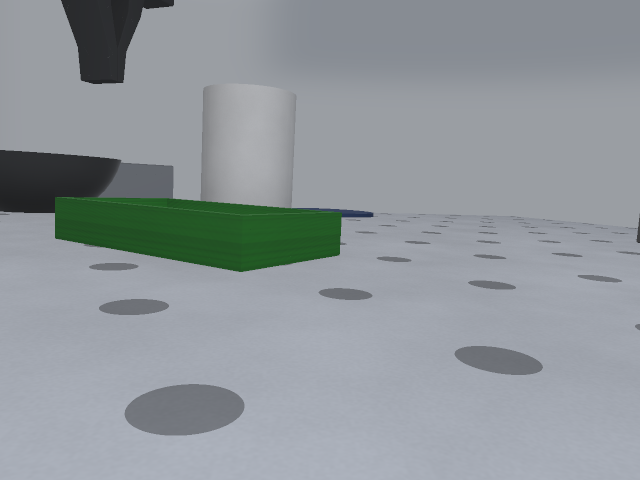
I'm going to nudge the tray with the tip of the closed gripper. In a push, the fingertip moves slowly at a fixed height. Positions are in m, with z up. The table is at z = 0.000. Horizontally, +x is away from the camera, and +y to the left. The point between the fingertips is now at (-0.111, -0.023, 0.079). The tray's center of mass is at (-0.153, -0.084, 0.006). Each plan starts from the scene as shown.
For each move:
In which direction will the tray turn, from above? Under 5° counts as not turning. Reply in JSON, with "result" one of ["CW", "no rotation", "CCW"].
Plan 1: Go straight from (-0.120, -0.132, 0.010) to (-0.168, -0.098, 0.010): {"result": "CW"}
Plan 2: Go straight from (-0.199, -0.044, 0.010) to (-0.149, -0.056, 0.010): {"result": "CW"}
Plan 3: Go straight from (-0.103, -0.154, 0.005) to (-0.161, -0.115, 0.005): {"result": "CW"}
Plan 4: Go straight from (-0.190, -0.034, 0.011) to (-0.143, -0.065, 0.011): {"result": "CW"}
